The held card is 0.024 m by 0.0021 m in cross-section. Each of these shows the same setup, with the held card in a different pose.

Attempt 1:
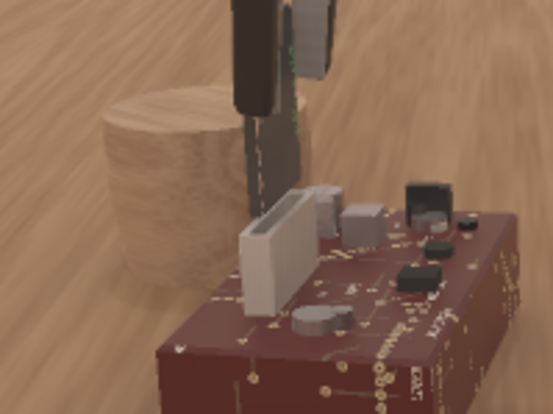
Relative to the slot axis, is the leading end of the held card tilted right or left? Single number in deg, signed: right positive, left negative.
0

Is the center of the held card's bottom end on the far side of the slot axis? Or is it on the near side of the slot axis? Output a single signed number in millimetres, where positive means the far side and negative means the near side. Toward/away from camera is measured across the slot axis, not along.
+0.1

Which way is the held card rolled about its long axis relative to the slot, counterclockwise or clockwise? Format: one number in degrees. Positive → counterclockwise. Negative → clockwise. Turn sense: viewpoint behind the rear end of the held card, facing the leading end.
0

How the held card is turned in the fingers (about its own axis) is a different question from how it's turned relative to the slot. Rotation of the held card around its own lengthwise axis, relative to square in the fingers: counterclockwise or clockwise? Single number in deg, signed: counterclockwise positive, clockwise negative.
+2

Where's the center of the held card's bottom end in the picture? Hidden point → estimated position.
(276, 198)

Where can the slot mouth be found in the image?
(277, 213)

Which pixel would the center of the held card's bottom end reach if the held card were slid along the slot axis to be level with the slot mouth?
(277, 212)

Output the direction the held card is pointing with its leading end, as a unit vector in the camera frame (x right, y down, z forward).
[0.08, 0.96, 0.25]

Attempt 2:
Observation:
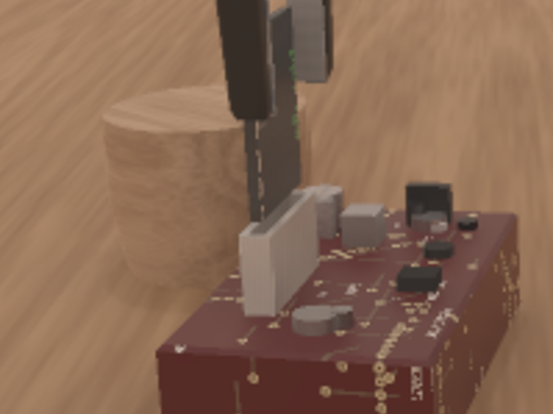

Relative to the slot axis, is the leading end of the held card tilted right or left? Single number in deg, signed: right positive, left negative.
0

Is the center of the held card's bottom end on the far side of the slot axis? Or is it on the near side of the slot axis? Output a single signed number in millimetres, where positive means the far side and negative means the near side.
0.0

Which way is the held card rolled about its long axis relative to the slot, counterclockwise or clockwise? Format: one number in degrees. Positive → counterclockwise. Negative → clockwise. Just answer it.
0

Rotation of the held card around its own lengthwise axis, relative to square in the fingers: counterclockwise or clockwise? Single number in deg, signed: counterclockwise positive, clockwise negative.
+4

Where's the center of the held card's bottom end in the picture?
(276, 202)

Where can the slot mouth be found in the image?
(277, 213)

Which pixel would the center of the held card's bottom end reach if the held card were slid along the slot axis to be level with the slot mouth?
(277, 213)

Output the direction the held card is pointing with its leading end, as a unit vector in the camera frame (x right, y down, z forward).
[0.08, 0.96, 0.26]

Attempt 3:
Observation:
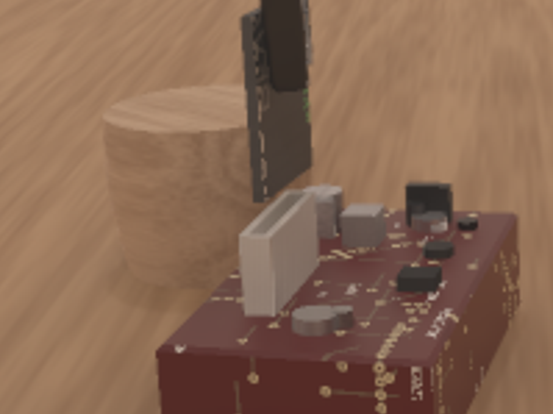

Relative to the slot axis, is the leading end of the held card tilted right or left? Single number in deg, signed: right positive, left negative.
0

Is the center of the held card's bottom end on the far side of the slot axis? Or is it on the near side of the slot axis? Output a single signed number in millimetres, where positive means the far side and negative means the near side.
+3.8

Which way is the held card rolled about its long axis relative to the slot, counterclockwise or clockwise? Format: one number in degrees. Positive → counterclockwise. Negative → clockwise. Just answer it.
-4

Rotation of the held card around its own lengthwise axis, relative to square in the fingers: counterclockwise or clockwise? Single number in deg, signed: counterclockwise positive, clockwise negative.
-18

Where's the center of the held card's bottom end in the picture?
(284, 184)

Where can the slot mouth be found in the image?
(277, 213)

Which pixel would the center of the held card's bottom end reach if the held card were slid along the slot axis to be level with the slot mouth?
(285, 206)

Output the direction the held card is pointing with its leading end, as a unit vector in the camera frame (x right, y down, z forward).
[0.08, 0.96, 0.25]

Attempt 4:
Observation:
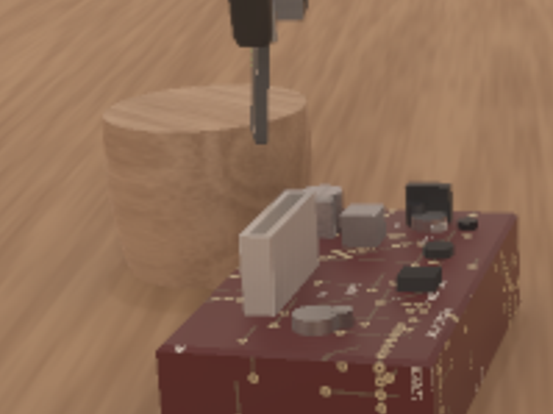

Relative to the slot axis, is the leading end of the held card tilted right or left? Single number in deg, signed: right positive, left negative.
-5

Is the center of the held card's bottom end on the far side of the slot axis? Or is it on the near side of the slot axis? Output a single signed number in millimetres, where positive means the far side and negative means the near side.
+1.0

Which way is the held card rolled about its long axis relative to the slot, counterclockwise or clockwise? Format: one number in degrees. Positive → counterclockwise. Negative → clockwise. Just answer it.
+20

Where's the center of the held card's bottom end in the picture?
(258, 136)

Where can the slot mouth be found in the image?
(277, 213)

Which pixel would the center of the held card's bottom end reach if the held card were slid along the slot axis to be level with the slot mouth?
(263, 212)

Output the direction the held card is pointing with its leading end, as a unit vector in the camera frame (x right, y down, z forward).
[-0.02, 0.99, 0.13]

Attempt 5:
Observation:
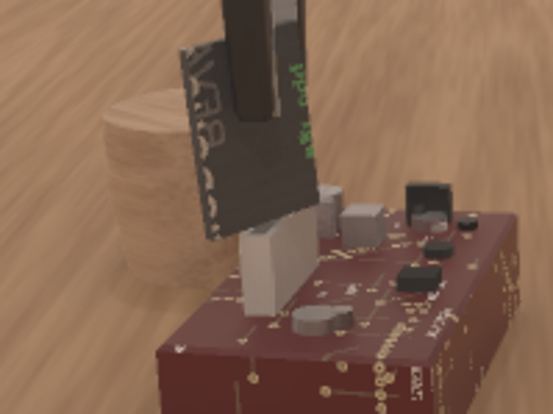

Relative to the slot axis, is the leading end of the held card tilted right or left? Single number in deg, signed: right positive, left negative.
+4

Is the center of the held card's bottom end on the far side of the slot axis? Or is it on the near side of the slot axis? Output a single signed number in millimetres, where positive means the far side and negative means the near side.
-9.2

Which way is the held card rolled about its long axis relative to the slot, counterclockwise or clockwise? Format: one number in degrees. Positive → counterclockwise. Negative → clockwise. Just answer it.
-31

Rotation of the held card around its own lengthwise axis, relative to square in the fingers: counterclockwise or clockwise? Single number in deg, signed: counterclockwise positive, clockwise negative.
-31

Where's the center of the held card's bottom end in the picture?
(264, 221)

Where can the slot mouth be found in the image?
(277, 213)

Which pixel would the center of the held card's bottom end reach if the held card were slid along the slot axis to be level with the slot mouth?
(265, 229)

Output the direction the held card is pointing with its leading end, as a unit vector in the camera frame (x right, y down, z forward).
[0.15, 0.96, 0.22]
